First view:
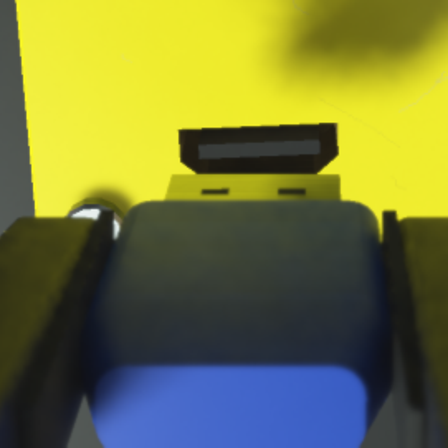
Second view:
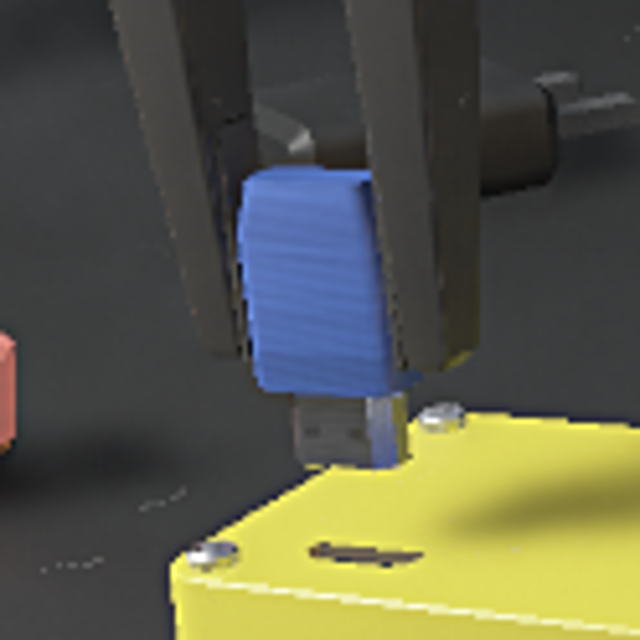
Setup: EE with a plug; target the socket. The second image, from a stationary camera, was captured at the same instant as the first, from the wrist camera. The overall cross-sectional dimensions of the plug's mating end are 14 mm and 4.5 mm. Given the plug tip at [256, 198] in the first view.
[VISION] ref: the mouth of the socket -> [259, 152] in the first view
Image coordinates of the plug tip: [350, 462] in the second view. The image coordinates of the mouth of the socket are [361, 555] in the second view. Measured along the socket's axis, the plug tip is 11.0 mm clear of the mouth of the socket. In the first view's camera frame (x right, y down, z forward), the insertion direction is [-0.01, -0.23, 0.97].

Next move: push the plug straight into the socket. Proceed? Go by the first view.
Yes. It's lined up and straight, so slide it straight in.
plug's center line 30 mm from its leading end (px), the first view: [233, 383]
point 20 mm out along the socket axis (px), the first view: [255, 241]
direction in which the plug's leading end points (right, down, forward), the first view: [0.01, -0.23, 0.97]
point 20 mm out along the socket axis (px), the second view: [342, 386]
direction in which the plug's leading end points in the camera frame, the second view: [0.12, 0.97, 0.19]
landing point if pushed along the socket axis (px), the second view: [360, 555]
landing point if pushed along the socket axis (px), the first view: [258, 153]

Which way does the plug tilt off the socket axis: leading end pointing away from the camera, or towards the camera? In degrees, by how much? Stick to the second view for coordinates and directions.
towards, 1 degree
